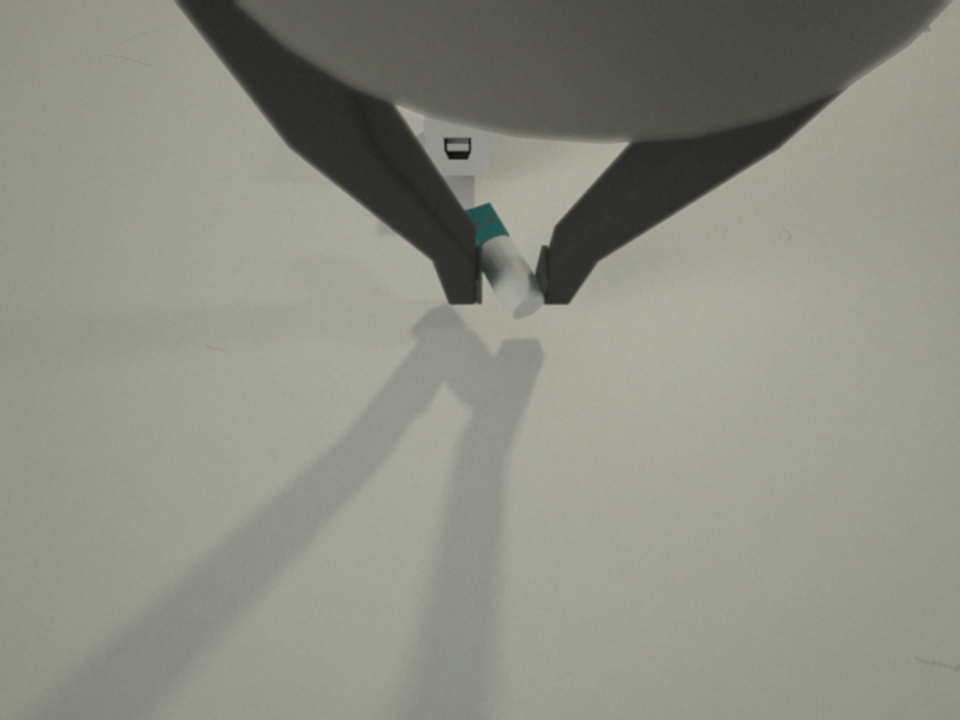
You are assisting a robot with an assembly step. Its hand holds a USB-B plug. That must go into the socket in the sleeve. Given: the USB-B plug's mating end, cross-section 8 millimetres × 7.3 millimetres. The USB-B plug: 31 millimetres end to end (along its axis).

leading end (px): (475, 216)
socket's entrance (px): (457, 148)
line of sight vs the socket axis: 34.2°
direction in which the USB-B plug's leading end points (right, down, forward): [-0.41, -0.82, 0.39]
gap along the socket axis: 34.4 mm
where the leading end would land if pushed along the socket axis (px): (475, 137)
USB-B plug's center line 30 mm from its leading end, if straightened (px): (474, 305)
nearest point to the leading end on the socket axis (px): (454, 227)
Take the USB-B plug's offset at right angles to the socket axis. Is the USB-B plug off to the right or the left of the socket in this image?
The right
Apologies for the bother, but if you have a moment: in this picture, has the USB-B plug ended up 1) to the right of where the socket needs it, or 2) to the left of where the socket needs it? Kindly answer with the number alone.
1
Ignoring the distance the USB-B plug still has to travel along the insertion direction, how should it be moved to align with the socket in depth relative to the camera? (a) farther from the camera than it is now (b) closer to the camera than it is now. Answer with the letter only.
a
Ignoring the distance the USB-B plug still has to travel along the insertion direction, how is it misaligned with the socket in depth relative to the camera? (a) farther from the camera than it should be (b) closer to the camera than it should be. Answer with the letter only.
b
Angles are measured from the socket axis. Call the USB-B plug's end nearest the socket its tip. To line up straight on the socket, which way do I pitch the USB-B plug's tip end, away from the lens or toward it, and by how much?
Away from the lens, 6.7°
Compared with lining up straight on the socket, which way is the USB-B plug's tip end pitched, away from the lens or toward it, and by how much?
Toward the lens, 6.7°
